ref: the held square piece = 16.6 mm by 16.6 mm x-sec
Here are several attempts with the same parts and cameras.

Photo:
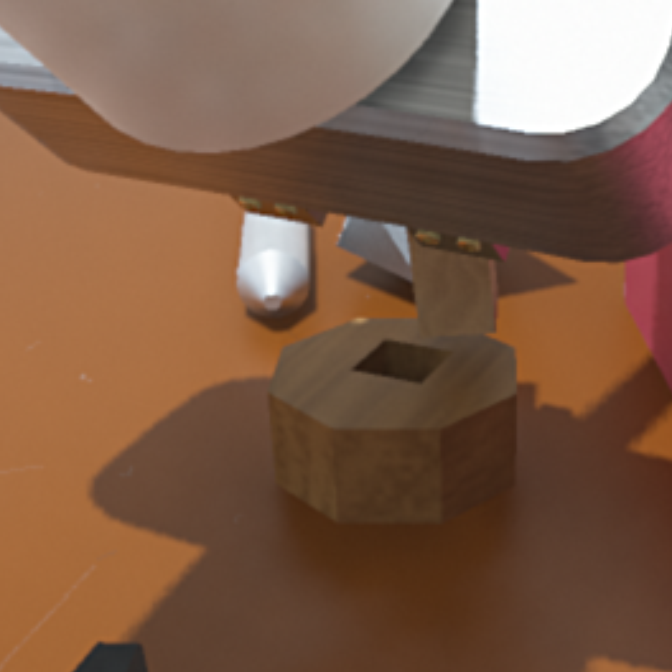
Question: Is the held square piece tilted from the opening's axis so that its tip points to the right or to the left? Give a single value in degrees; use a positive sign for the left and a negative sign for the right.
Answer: -5
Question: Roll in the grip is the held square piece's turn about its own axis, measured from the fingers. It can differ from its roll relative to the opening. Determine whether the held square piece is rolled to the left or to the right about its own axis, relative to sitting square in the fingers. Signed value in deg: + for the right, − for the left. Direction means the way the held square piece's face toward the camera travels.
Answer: 21
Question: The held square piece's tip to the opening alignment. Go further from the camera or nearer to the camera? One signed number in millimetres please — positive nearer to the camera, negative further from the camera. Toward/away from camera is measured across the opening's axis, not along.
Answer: 7.7
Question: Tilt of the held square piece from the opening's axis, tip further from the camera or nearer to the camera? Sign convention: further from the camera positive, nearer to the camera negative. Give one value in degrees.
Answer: 3
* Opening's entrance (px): [402, 360]
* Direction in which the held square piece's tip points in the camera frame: [0.12, 0.84, 0.53]

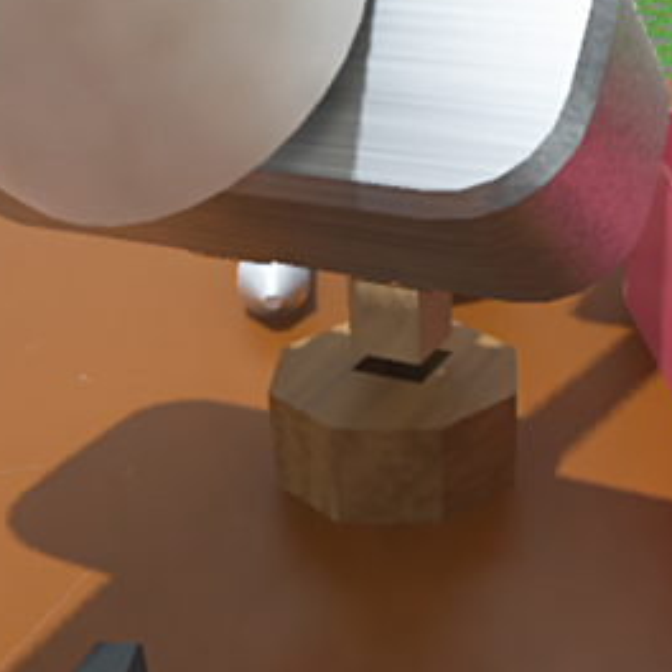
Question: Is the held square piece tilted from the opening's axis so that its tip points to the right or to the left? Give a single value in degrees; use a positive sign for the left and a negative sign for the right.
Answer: 0
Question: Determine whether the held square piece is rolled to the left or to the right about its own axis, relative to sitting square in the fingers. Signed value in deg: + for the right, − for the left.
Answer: 0
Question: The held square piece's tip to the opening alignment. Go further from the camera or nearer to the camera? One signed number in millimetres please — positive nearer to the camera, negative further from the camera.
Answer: 0.0
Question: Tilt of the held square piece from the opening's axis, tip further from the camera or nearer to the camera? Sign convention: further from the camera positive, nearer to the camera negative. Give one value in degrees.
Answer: 0
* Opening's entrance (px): [402, 360]
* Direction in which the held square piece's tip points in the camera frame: [0.02, 0.87, 0.49]

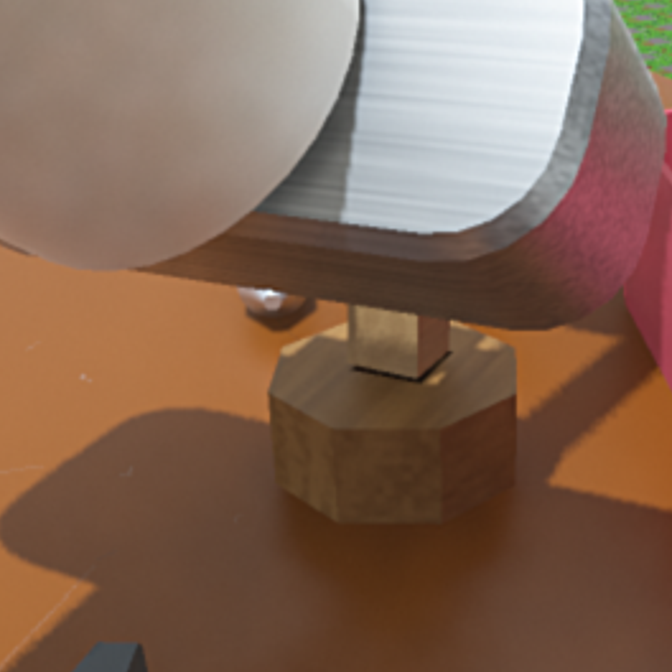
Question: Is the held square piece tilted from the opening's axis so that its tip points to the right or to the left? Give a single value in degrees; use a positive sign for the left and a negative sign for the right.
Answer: 2
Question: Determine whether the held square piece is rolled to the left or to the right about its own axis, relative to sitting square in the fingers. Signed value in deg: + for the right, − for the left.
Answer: 0
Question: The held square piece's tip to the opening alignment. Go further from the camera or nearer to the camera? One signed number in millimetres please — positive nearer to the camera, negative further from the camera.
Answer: -1.9
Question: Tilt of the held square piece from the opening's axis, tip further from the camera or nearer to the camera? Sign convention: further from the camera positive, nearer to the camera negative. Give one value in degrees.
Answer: -2
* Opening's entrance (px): [402, 360]
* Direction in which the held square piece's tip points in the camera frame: [-0.01, 0.89, 0.46]

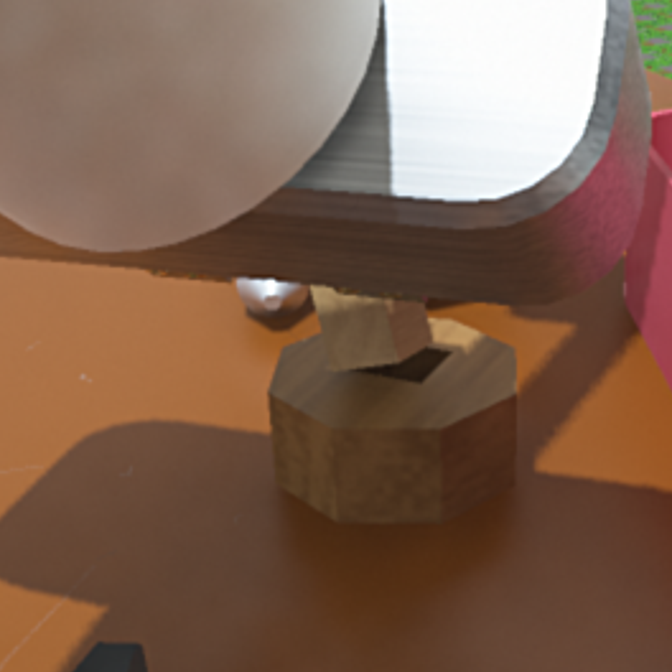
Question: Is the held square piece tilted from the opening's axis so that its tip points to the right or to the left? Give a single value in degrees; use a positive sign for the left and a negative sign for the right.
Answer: -12
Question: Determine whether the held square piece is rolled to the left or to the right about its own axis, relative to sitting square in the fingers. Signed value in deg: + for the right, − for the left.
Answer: -9
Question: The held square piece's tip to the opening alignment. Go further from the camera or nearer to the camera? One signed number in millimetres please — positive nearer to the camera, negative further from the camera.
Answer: -5.8
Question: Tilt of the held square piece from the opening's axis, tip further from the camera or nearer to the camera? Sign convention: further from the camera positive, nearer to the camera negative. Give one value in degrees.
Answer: -16
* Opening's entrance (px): [402, 360]
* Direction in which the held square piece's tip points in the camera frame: [0.23, 0.95, 0.22]

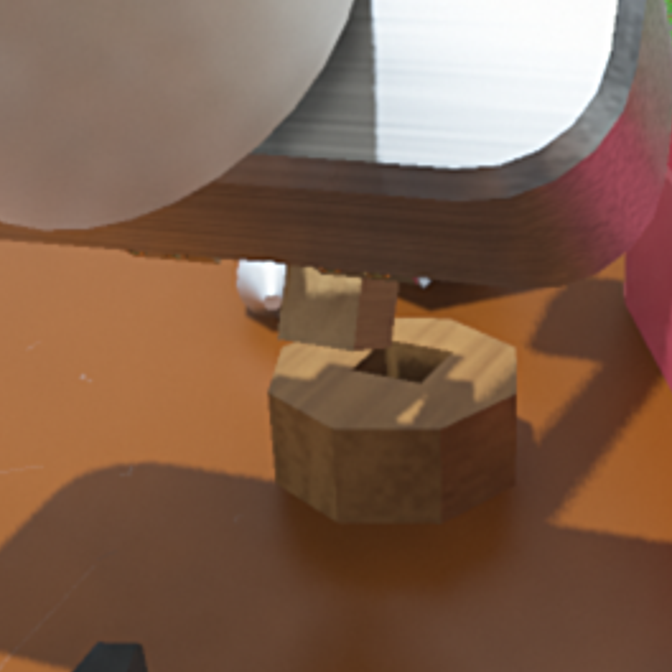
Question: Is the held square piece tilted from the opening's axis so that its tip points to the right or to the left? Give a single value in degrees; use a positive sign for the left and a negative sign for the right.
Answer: 9
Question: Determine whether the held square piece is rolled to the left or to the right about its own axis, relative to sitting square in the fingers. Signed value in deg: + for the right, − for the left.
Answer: -7
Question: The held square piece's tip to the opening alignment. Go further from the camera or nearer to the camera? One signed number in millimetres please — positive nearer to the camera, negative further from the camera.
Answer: -26.6
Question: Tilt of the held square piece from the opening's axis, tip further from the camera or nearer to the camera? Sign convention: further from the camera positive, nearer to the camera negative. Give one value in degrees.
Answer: -19
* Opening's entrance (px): [402, 360]
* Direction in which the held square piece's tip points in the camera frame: [-0.11, 0.98, 0.17]

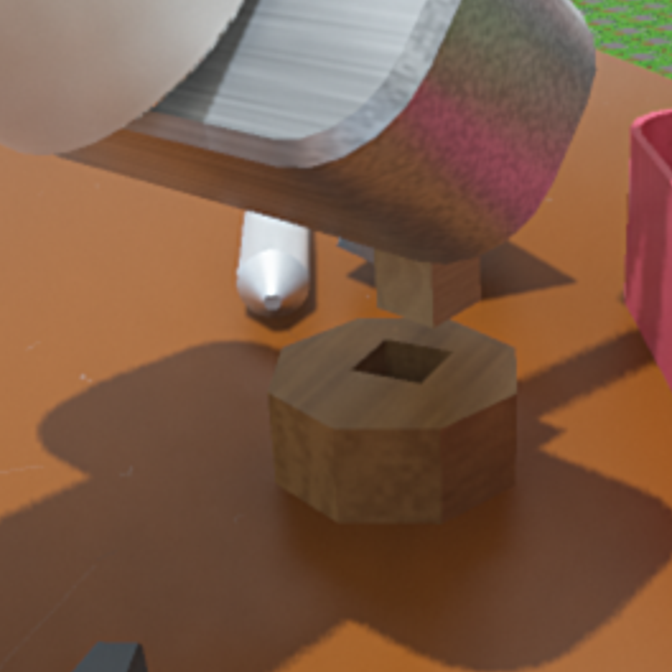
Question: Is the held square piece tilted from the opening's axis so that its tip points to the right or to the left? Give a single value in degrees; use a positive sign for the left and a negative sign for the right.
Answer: -1
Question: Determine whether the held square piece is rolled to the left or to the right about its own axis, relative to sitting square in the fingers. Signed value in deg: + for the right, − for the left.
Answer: 0
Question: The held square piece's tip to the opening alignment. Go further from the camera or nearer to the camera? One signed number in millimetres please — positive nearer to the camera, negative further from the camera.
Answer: 12.3
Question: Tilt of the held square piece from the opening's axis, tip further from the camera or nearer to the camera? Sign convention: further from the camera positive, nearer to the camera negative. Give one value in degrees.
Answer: 3
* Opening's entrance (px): [402, 360]
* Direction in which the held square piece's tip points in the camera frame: [0.04, 0.84, 0.54]

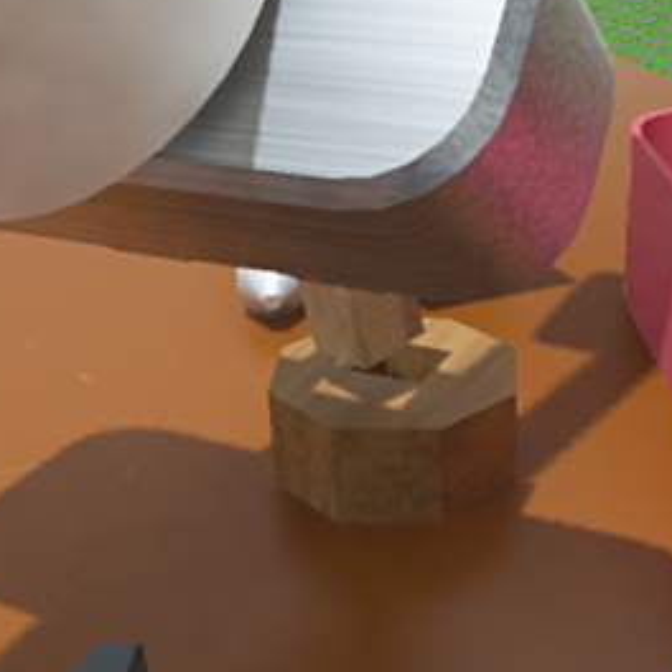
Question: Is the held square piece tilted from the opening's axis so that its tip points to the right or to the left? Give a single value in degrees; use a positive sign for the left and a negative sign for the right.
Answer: -9
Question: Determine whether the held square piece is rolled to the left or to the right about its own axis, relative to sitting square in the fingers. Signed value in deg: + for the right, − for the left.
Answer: -21
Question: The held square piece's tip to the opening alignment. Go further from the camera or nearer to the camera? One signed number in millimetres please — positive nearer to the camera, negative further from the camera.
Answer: -11.6
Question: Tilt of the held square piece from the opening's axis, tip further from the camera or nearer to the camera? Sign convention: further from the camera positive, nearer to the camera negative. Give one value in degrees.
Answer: 5
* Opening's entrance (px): [402, 360]
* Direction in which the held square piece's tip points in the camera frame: [0.19, 0.81, 0.56]

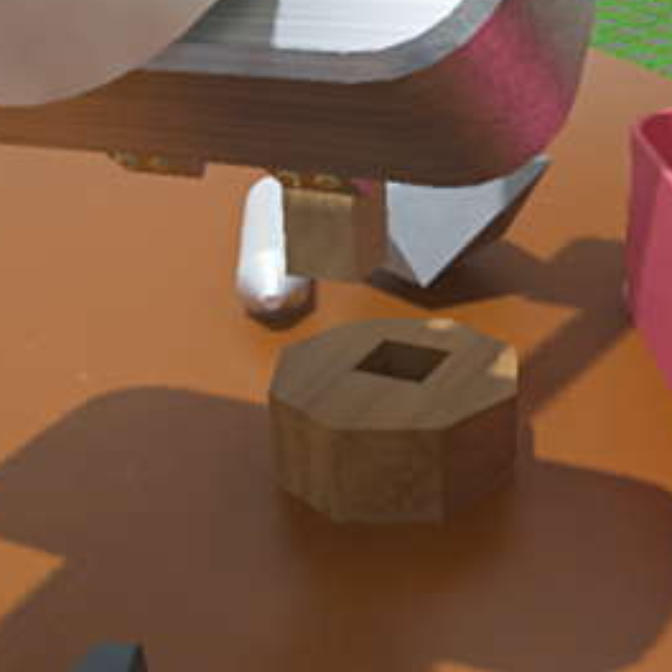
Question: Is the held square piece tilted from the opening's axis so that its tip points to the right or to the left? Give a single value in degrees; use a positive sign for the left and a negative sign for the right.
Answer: 0
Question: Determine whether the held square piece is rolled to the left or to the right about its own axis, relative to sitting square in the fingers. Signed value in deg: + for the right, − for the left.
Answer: 0
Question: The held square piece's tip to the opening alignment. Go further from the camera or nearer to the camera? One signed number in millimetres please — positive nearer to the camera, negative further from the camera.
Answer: 3.1
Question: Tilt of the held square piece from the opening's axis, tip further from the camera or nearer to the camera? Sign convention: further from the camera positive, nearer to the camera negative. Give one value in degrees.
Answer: -4
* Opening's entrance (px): [402, 360]
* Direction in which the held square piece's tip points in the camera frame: [0.02, 0.91, 0.42]
